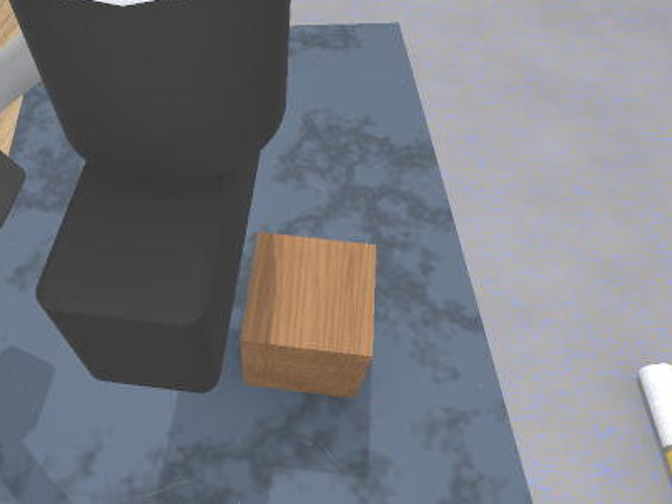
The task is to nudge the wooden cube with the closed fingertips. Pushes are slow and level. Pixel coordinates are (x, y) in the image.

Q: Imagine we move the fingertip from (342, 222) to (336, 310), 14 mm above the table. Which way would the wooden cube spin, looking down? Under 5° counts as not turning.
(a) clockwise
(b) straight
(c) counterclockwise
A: a
